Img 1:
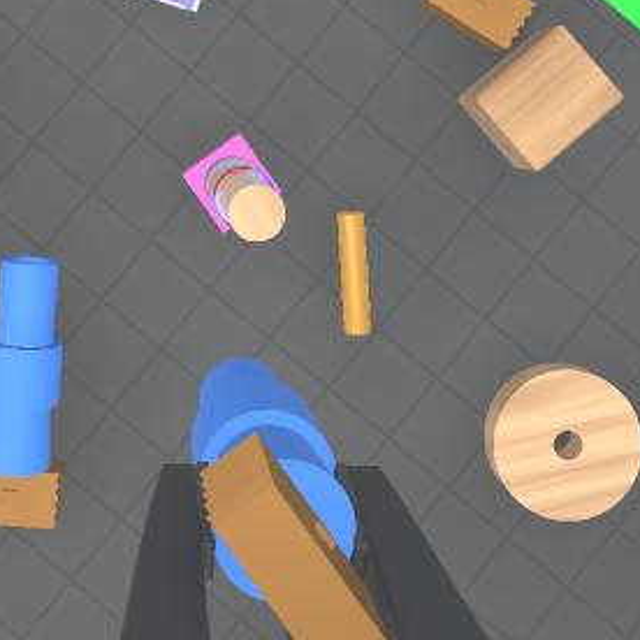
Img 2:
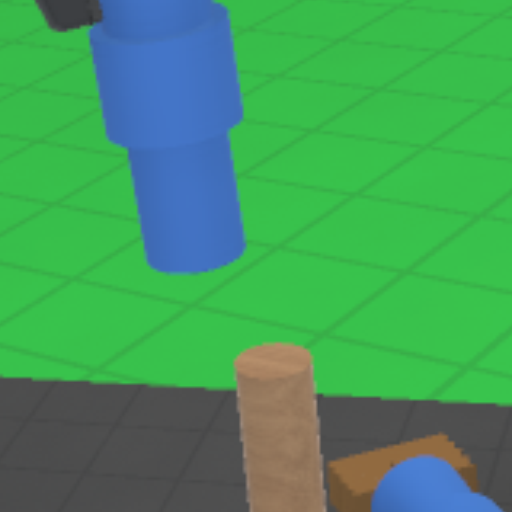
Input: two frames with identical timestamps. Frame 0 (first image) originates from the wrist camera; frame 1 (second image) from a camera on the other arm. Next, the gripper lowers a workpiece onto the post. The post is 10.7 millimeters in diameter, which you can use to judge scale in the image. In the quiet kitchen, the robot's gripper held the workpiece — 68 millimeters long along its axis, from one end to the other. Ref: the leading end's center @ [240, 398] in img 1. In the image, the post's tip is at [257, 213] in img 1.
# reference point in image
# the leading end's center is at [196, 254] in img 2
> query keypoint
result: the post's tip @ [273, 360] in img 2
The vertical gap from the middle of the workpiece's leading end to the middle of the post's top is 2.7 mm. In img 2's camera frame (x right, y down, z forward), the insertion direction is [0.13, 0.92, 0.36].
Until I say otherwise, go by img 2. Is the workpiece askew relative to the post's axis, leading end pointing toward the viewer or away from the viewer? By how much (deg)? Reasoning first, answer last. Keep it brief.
If it were straight, the workpiece would be seen about 66° from end-on
It's seen about 67° from end-on
Its rear end leans 67 - 66 = 1° away from the viewer, so its leading end points toward the viewer
=> Toward, 1°
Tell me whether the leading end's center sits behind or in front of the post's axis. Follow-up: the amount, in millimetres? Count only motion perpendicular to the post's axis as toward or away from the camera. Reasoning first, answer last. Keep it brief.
Leading end at [196, 254], post at [273, 360]
Gap along the axis ≈ 2.7 mm
Pushed straight on, it lands at [198, 270]
Its miss has a component of 96.8 px away from the viewer
Scale that way ≈ 2.97 px/mm
Offset = 96.8 / 2.97 = 32.6 mm
=> Behind, 32.6 mm
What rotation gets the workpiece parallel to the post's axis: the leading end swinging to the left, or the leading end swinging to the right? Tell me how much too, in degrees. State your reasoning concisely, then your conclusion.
Leading end at [196, 254]
30 mm back along its center line: [165, 68]
If it were straight, that would be at [175, 67]
The difference has a component of 10.1 px to the left
At about 6.82 px/mm, that's 10.1 / 6.82 = 1.5 mm
Its rear end leans asin(1.5 / 30) = 3° that way, so its leading end points to the right
=> Left, 3°
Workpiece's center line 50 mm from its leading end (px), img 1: [280, 518]
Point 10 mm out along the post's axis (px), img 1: [261, 218]
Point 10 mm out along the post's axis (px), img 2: [266, 294]
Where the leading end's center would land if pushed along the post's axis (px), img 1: [239, 394]
